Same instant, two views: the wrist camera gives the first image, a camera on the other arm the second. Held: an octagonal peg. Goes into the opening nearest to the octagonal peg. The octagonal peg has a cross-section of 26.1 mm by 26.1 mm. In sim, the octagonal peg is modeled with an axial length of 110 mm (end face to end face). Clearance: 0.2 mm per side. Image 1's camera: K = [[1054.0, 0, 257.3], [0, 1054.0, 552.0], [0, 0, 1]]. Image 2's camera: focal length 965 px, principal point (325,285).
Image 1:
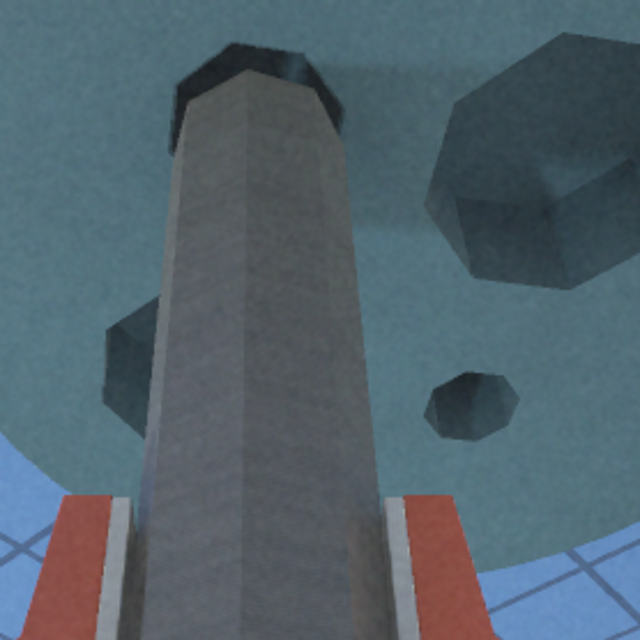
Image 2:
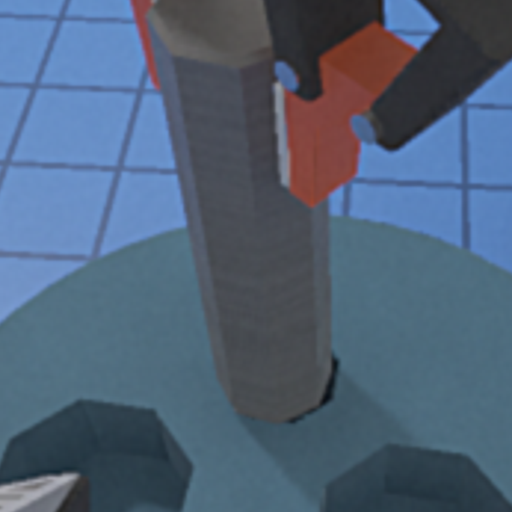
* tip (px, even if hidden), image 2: (274,376)
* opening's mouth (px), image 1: (255,131)
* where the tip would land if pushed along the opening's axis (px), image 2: (275,379)
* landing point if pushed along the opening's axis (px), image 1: (257,146)
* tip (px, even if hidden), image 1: (257,150)
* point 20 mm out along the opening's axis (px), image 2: (278,326)
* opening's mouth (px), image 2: (282,371)
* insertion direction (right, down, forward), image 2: [0.01, 0.60, 0.80]
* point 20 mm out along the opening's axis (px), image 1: (256,198)
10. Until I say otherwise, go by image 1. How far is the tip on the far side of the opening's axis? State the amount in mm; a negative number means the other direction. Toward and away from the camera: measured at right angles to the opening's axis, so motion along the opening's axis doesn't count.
+2.7
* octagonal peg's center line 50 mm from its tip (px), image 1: (257,343)
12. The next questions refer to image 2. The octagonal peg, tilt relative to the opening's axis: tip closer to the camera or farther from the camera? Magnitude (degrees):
closer, 0.4°
